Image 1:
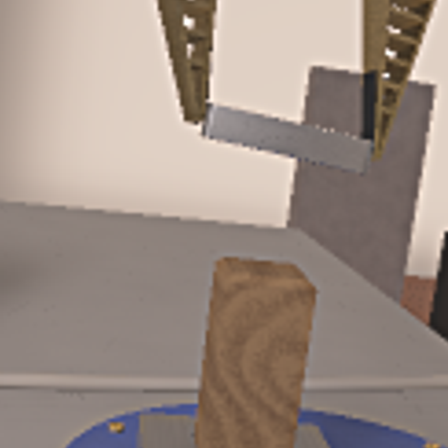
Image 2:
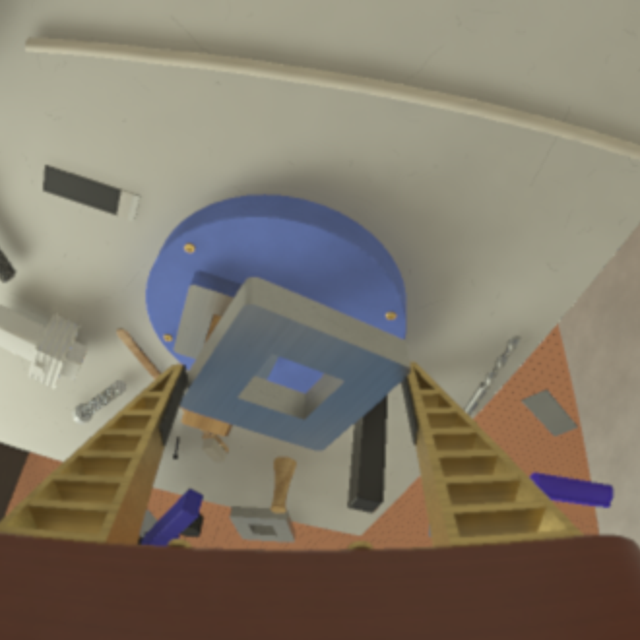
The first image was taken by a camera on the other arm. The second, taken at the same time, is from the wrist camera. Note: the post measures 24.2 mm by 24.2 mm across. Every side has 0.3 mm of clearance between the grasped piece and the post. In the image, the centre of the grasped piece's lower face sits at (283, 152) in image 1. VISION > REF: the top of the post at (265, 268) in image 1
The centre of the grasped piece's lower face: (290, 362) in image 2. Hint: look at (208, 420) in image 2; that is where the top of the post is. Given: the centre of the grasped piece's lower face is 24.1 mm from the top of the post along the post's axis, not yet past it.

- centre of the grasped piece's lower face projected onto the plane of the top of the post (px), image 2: (300, 310)
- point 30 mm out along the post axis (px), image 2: (194, 475)
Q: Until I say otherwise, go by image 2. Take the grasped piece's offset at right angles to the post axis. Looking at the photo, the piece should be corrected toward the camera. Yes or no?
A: No
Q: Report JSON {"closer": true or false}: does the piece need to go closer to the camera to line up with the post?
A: {"closer": false}
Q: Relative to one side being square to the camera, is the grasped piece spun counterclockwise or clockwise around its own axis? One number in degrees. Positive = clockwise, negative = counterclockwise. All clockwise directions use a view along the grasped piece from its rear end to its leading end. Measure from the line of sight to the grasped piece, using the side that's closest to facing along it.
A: +26
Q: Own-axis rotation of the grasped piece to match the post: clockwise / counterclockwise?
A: counterclockwise
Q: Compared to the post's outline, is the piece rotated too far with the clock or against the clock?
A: with
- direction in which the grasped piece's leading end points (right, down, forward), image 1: [-0.24, 0.96, 0.15]
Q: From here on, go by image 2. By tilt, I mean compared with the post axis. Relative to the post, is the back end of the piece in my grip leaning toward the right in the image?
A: Yes
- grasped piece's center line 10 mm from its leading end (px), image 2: (289, 386)
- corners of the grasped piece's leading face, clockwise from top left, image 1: (199, 136), (210, 133), (354, 166), (367, 175)
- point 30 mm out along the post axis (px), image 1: (281, 157)
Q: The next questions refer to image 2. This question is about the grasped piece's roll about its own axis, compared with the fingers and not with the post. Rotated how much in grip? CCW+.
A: -31°
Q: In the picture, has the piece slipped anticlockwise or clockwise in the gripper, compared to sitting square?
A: clockwise
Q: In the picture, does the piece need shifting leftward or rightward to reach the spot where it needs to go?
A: It needs shifting leftward.
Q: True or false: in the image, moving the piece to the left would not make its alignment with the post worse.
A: True
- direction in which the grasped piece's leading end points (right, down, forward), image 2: [-0.01, -0.77, 0.64]
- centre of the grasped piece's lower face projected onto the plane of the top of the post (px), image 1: (273, 219)
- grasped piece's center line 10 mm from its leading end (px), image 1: (290, 124)
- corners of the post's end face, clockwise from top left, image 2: (191, 402), (233, 415), (224, 436), (184, 424)
